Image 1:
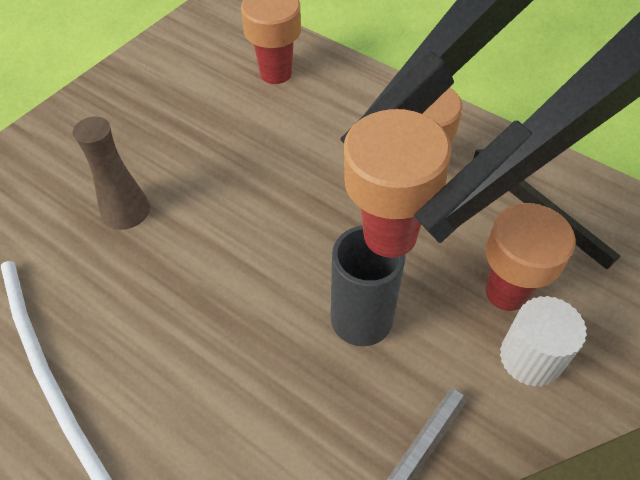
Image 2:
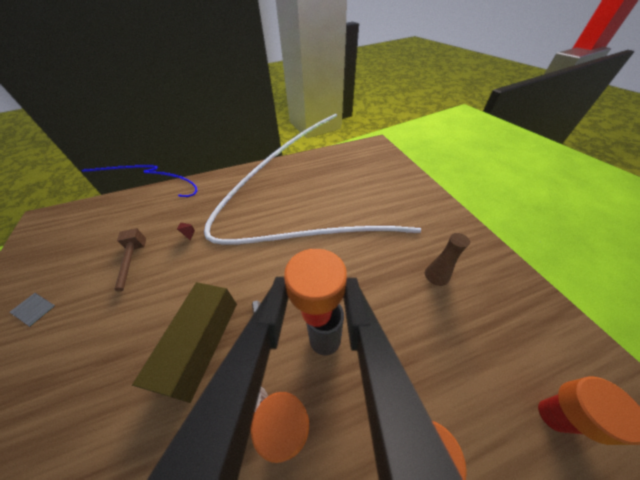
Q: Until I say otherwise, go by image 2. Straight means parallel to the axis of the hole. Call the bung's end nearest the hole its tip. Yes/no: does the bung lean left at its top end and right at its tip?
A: no
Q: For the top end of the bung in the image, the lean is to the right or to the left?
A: right
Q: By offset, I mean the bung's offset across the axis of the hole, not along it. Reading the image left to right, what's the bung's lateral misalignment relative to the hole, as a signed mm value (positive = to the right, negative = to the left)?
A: -5 mm
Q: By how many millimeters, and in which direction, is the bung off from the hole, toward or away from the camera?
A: 4 mm toward the camera
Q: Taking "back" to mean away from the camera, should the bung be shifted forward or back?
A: back
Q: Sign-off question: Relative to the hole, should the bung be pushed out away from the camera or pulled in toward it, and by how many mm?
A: Out away from the camera, 4 mm
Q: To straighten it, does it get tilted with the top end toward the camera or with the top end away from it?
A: Top toward
